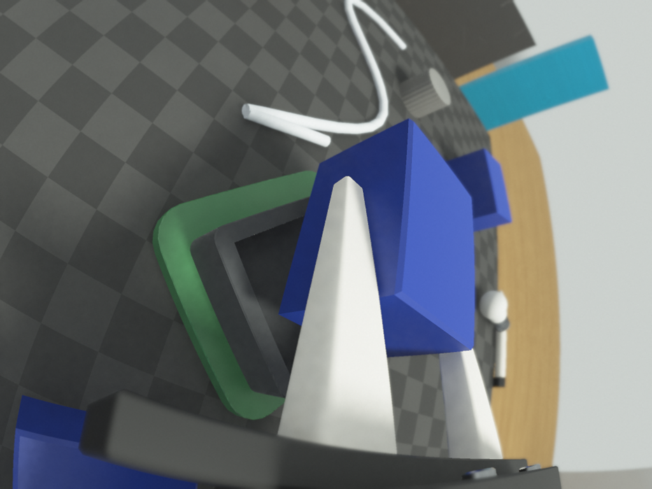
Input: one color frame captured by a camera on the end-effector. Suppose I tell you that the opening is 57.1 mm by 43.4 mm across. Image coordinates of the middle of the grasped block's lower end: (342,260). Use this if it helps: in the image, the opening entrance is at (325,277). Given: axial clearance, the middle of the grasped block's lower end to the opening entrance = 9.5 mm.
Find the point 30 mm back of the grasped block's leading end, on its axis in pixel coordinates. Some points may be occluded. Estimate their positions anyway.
(425,237)
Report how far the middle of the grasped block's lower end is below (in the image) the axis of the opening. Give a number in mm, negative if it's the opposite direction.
-4.0
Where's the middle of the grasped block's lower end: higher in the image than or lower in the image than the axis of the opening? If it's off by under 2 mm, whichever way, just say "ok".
Higher
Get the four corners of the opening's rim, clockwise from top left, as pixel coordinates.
(234,242), (350,198), (387,300), (291,378)
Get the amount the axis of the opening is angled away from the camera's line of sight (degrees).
45.8°
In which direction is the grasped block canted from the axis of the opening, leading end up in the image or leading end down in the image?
Down
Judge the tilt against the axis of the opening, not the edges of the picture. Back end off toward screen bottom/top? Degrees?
Toward screen top, 2.0°
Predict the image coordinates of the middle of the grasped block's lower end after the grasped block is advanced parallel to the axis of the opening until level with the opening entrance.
(321,265)
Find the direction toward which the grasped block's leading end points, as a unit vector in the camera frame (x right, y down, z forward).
[-0.72, 0.23, 0.66]
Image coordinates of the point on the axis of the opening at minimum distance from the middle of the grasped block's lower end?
(346,273)
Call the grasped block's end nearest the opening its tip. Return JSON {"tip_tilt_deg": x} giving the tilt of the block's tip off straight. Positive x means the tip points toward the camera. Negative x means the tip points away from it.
{"tip_tilt_deg": 1.7}
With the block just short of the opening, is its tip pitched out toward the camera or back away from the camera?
Out toward the camera
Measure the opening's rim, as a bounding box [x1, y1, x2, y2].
[234, 198, 387, 378]
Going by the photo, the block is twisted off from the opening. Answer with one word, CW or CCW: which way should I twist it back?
CW
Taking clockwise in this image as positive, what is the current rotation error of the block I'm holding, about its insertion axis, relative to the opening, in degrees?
-42.1°
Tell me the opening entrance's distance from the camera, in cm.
12.1 cm
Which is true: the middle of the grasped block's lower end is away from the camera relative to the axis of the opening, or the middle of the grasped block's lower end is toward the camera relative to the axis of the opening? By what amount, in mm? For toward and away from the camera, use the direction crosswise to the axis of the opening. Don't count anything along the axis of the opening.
Toward, 0.6 mm
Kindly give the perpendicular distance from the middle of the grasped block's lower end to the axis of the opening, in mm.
4.1 mm
